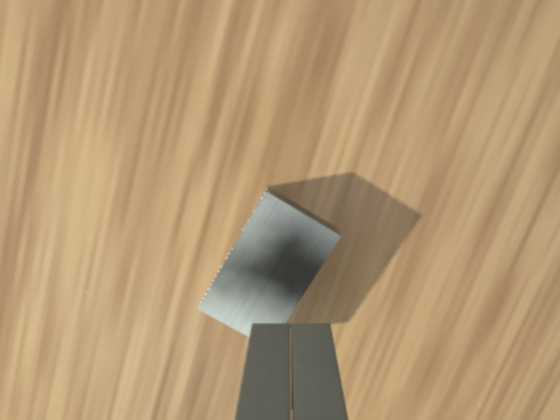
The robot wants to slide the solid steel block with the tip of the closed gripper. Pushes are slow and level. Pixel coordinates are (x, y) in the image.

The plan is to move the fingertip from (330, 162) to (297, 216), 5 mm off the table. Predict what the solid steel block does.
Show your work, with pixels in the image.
In the image, it goes mostly down.
The center of mass is at (268, 267).
The push's line passes through the center of mass.
Pushing down, through the center of mass, slides it with almost no turn.
Answer: It slides along with almost no turn.
